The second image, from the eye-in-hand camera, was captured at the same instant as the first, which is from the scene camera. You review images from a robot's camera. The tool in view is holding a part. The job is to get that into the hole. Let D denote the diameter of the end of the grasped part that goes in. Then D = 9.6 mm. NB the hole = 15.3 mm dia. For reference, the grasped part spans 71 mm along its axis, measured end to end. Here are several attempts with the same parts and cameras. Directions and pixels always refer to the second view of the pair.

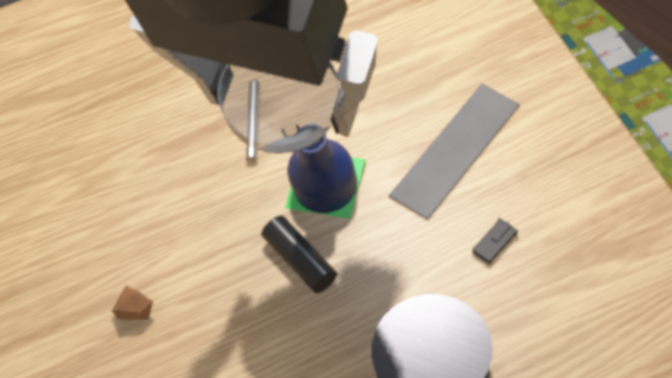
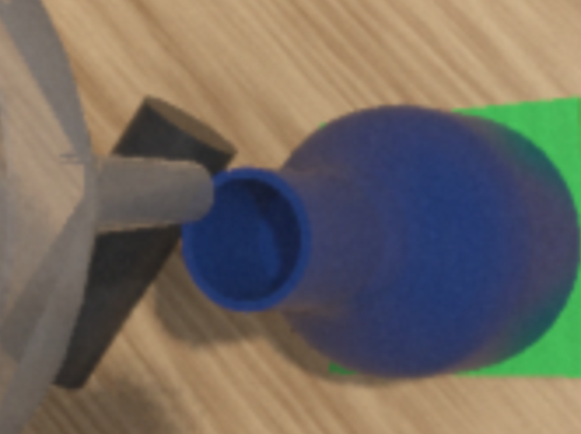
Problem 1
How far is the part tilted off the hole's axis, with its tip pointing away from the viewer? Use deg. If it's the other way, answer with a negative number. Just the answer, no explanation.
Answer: -1
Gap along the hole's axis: 0.3 mm

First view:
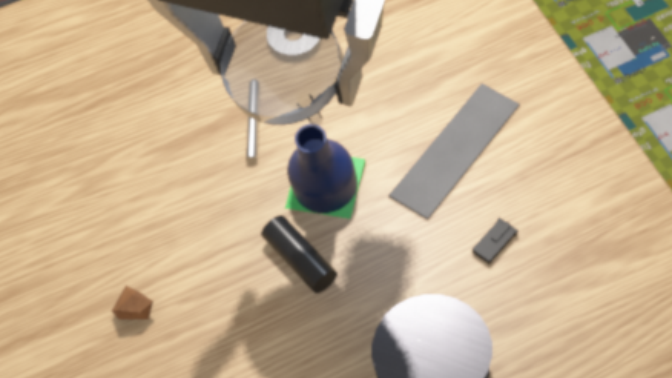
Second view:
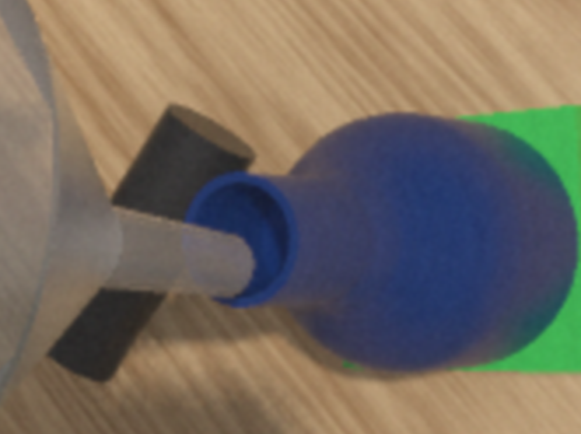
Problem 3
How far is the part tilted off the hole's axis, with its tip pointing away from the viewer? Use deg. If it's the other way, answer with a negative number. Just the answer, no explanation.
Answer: -4
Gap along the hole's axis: 12.0 mm

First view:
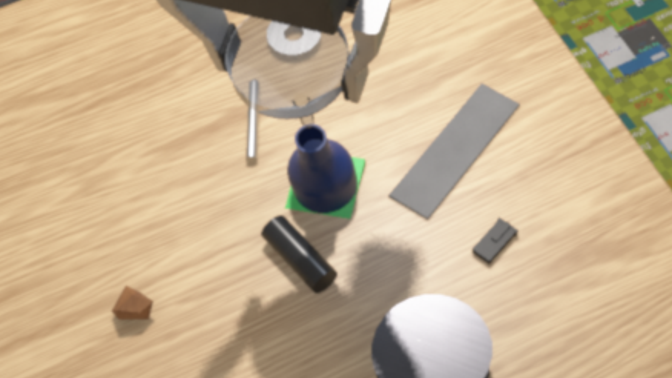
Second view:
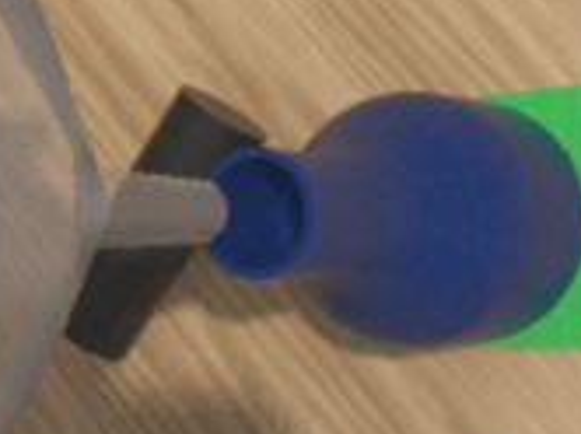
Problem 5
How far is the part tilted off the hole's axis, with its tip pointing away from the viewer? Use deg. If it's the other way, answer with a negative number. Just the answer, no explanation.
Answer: 0
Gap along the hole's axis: 15.9 mm

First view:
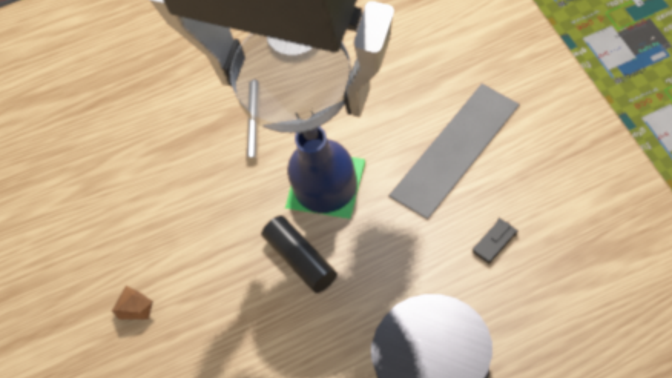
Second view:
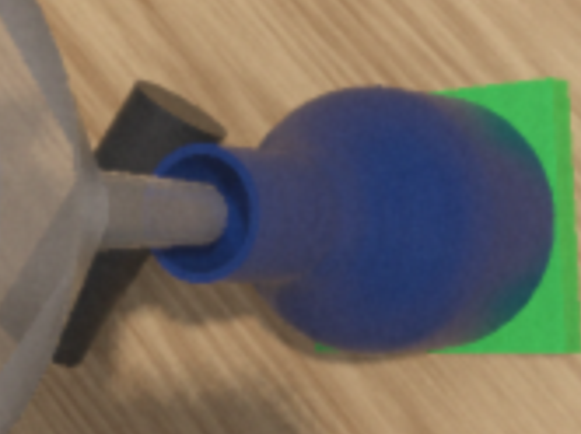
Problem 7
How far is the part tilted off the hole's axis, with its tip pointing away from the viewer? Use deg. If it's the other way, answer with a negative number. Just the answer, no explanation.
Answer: 0
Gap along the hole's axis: 2.0 mm
